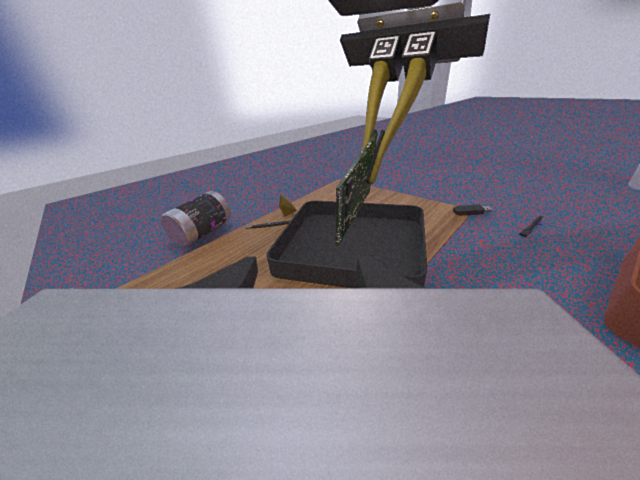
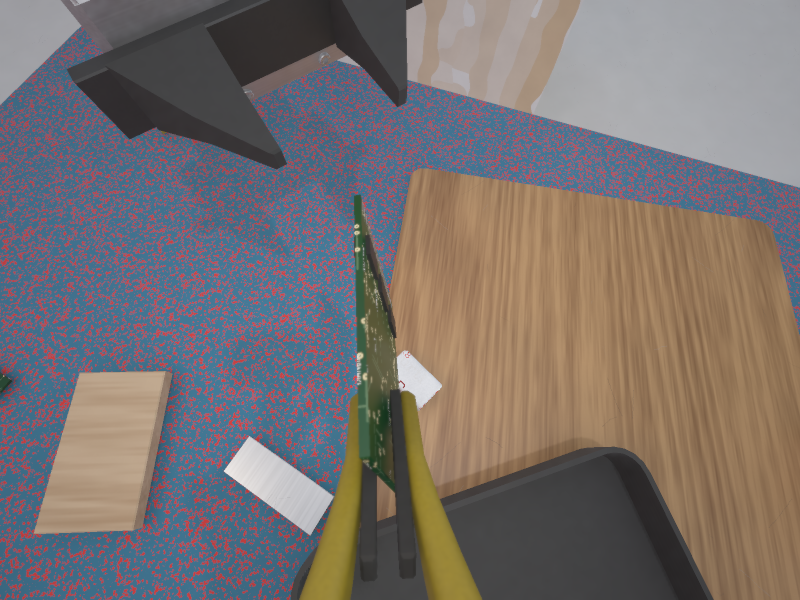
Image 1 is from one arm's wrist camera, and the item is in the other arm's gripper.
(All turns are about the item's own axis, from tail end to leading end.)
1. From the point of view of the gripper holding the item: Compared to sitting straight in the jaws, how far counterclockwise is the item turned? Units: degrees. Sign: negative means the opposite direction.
+9.7
